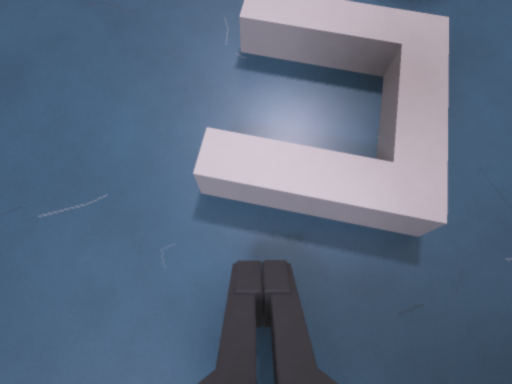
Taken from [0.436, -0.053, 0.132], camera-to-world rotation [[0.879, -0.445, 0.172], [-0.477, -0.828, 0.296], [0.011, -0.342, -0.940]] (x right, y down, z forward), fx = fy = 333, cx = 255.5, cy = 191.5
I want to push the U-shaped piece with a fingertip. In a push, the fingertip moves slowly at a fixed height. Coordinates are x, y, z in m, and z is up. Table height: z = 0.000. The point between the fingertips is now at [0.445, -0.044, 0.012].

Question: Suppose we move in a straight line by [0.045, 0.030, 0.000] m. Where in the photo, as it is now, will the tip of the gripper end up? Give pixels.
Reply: [323, 155]

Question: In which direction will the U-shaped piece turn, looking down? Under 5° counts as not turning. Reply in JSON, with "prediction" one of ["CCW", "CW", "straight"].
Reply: {"prediction": "straight"}

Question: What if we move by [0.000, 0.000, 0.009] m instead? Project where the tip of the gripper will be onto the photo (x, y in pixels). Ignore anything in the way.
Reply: [262, 274]
